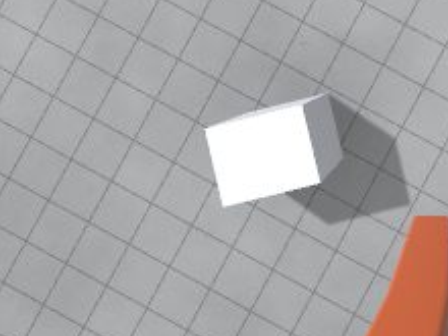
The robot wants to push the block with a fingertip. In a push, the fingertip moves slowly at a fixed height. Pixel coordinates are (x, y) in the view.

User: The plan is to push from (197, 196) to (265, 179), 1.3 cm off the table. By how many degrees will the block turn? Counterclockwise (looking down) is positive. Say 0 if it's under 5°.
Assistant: 28
